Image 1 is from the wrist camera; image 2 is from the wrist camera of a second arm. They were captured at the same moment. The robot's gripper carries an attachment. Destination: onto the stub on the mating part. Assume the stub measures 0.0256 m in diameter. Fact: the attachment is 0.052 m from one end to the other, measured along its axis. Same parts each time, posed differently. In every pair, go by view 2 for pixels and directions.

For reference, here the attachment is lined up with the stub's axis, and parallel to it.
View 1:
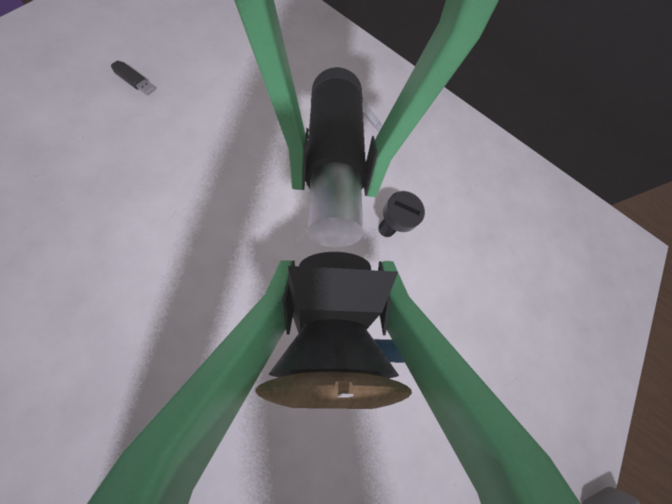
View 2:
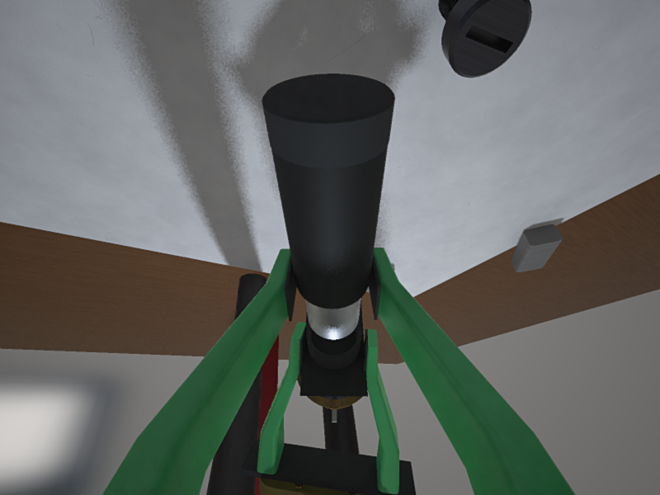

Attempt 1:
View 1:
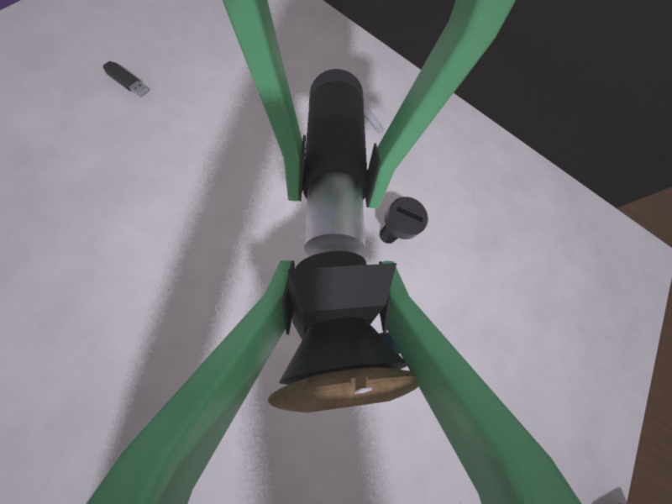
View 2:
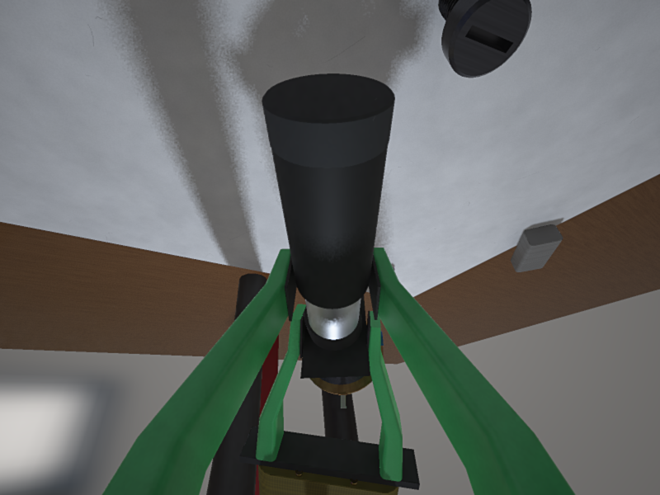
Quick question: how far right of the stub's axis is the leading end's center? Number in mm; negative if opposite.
-0.8
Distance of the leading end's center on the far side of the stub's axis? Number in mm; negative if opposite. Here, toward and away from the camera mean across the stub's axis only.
5.6
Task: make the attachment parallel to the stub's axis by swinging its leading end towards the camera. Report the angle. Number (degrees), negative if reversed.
2
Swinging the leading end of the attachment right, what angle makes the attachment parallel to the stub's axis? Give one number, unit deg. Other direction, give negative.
7
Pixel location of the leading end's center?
[331, 311]
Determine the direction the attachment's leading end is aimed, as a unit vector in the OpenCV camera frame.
[-0.15, -0.70, -0.70]

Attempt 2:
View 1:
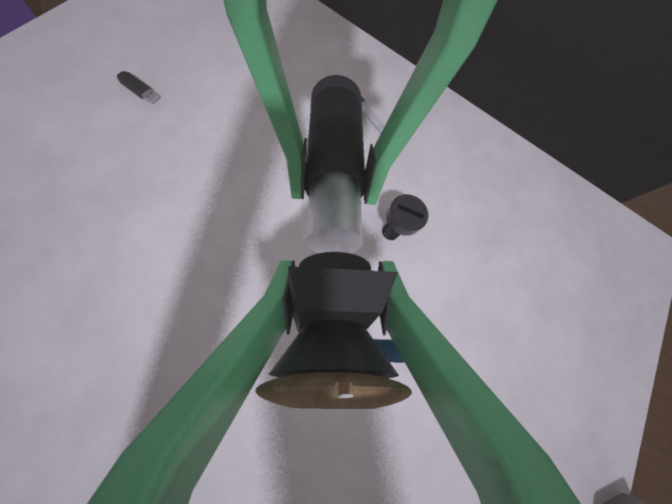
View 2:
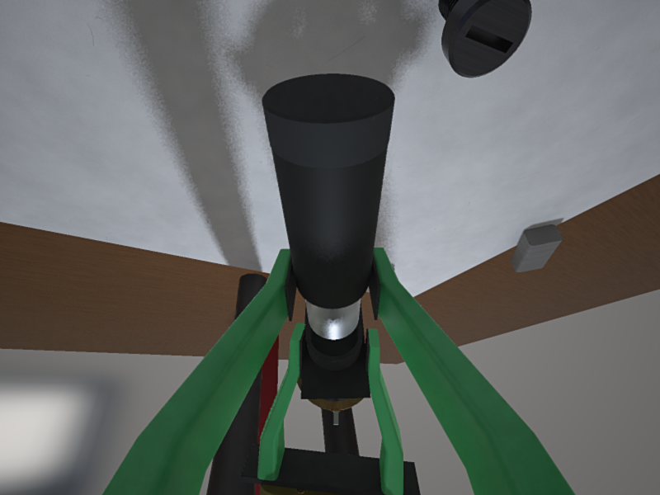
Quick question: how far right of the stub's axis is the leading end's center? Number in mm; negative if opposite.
0.1
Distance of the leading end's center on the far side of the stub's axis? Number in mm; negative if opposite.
-2.2
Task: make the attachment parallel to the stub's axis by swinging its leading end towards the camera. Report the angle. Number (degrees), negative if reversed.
0
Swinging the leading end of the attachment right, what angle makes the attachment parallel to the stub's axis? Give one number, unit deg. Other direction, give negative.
0
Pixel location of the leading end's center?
[334, 331]
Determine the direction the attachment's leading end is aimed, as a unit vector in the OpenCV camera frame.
[-0.02, -0.68, -0.73]

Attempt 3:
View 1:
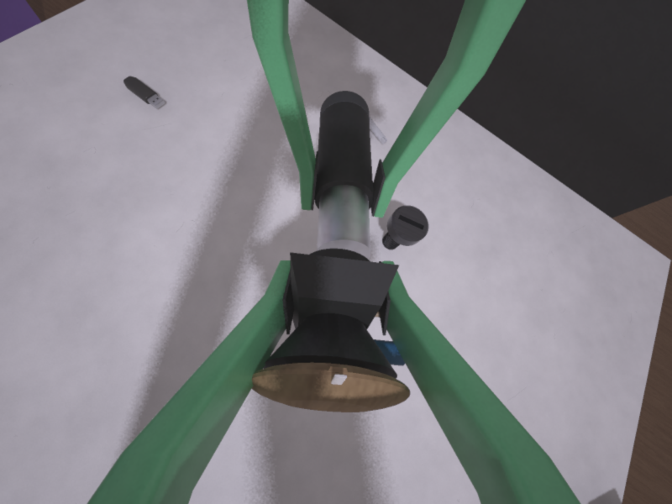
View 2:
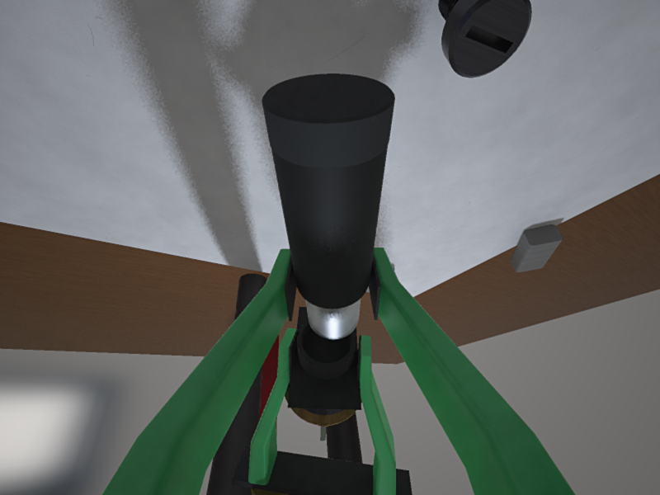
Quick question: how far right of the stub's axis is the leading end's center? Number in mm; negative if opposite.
-3.9
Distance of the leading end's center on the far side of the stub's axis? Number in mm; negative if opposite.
-6.7
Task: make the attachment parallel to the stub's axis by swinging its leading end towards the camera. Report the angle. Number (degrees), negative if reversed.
5
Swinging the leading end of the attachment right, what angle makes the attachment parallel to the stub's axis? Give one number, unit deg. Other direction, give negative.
-3
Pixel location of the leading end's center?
[326, 338]
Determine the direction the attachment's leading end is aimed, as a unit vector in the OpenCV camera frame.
[0.04, -0.74, -0.67]
